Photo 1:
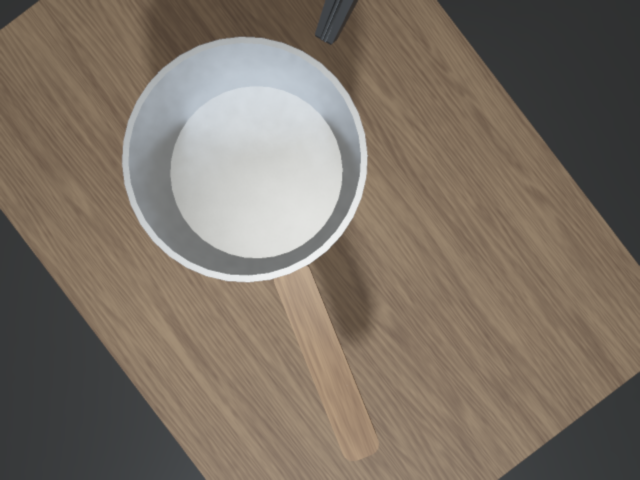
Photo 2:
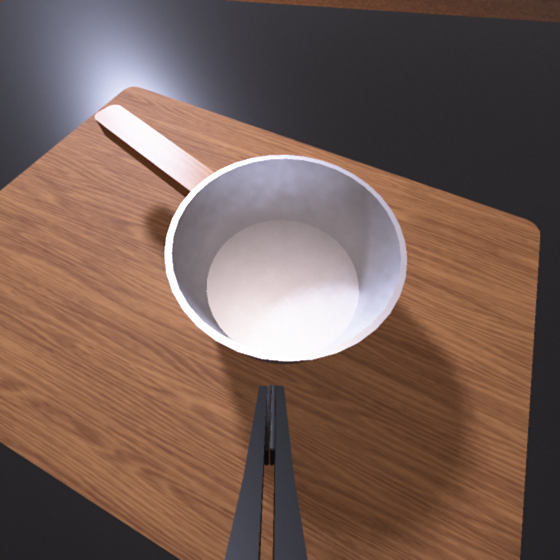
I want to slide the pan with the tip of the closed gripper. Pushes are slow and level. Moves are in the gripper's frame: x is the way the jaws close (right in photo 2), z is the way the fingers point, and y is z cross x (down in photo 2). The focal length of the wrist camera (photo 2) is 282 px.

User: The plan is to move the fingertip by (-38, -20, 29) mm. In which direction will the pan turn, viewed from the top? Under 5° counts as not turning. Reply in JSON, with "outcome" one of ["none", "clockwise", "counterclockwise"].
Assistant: {"outcome": "clockwise"}

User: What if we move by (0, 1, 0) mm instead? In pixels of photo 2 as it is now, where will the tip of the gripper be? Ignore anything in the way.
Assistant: (271, 394)
